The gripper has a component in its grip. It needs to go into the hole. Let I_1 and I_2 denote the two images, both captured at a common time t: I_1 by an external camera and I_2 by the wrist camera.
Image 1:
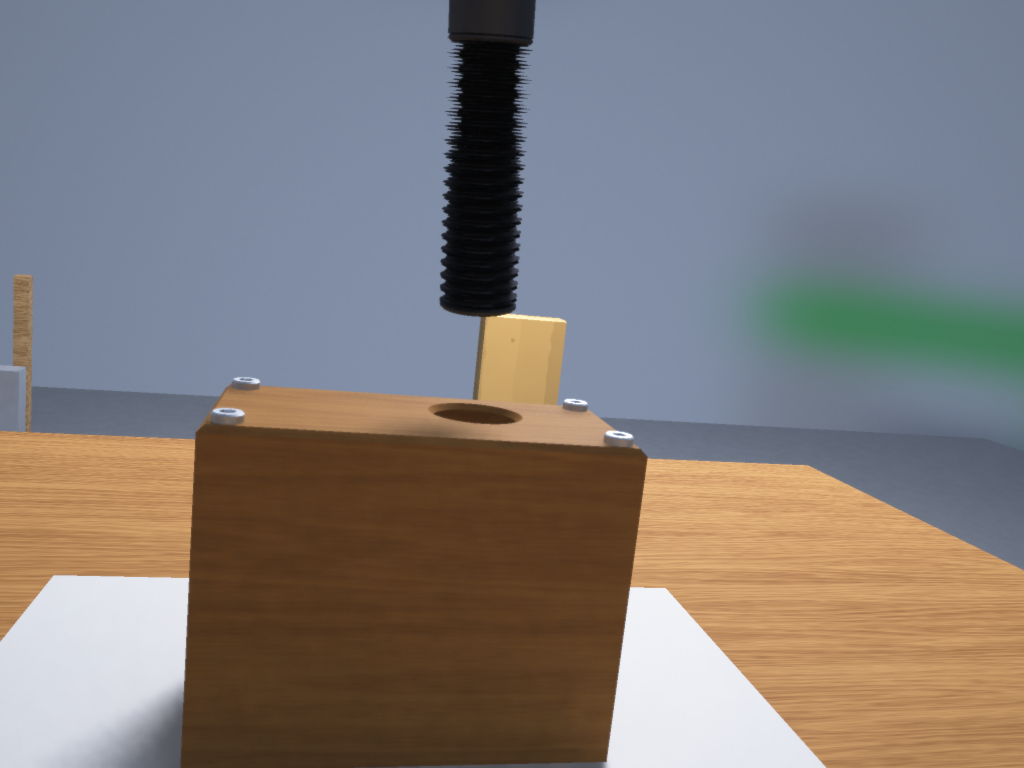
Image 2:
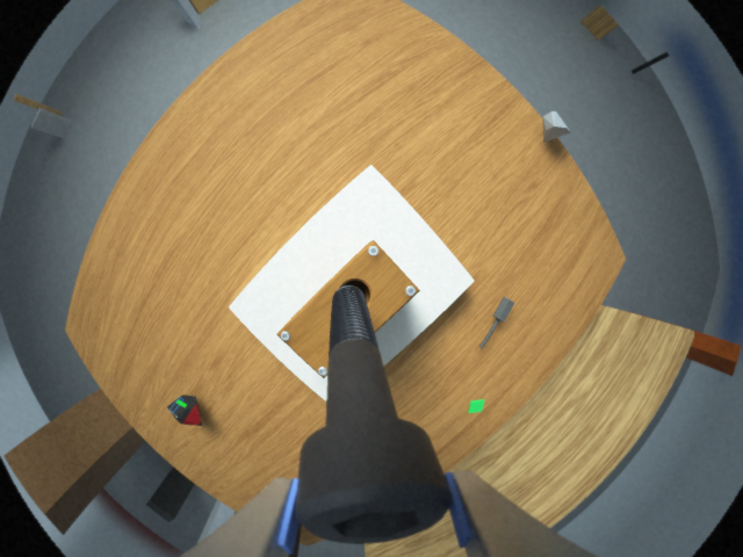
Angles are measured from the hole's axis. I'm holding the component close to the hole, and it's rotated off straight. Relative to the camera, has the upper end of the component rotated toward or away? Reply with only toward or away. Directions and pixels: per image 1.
toward

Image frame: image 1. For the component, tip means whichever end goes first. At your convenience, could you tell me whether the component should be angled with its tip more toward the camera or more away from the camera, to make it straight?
Toward

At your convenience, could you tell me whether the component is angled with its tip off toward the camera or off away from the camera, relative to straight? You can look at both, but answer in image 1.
Away

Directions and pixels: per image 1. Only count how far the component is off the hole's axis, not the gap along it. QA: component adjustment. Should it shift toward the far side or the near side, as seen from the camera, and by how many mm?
Near side, 3.3 mm

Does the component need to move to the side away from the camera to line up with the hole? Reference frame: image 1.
No

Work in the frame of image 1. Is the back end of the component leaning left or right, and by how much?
Left, 2.8°

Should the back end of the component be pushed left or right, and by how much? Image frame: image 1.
Right, 2.8°

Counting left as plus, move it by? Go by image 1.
-2.0 mm

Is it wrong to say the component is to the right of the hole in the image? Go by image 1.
Yes
